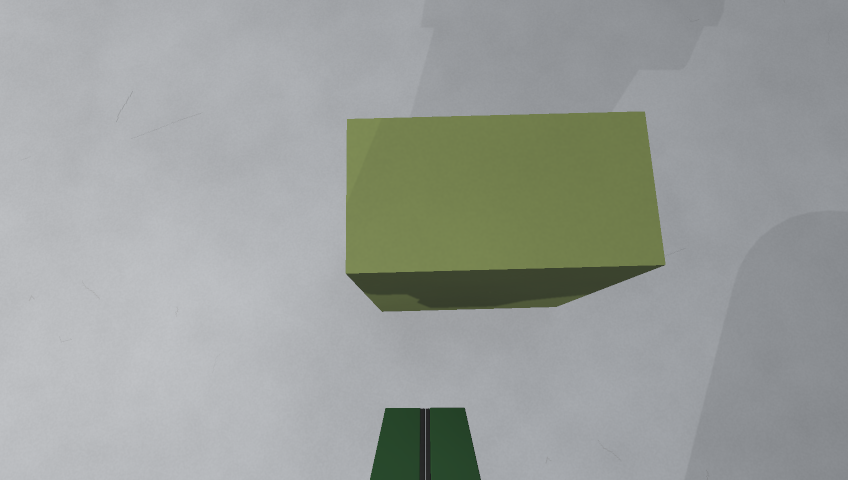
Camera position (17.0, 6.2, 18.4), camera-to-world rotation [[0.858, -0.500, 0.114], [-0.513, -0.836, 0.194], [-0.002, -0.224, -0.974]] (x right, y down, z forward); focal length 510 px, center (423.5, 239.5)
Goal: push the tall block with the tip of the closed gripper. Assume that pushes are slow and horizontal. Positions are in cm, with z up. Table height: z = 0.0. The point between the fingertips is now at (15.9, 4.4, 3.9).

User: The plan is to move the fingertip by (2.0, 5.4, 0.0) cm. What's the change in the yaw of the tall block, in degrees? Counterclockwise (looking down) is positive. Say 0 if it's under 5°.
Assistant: -40
